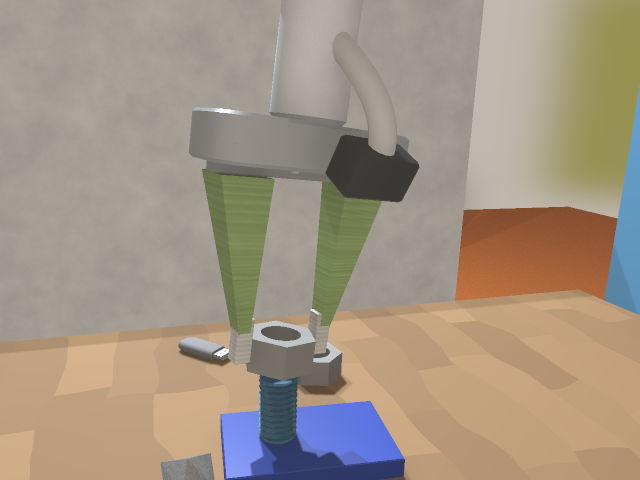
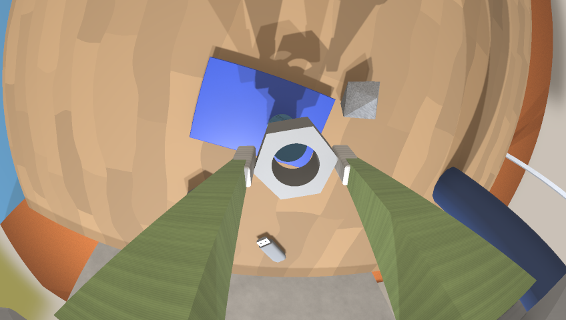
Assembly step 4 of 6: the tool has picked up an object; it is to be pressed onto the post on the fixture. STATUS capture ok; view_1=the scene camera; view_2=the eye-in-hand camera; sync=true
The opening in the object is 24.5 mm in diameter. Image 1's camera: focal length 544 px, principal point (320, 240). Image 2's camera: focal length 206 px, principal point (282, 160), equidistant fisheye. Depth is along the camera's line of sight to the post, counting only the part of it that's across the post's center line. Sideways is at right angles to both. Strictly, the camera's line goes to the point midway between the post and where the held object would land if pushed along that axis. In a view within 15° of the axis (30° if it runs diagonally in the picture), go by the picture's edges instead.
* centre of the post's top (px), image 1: (278, 375)
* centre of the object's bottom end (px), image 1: (277, 364)
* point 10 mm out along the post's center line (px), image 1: (278, 360)
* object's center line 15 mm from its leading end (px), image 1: (280, 341)
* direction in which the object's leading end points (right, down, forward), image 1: [-0.13, 0.98, 0.17]
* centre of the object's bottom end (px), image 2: (293, 150)
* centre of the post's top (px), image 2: (289, 145)
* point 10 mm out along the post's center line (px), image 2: (292, 152)
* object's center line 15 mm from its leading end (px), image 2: (295, 161)
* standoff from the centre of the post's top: 7 mm
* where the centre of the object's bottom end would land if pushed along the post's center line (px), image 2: (291, 146)
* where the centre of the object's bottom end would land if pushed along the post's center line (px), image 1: (276, 375)

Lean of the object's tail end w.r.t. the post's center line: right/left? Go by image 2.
left

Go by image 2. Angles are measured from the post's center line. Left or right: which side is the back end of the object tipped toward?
Left

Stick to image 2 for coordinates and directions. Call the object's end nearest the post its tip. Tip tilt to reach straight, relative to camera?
2.6° toward the camera.

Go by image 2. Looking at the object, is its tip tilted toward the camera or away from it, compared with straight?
away
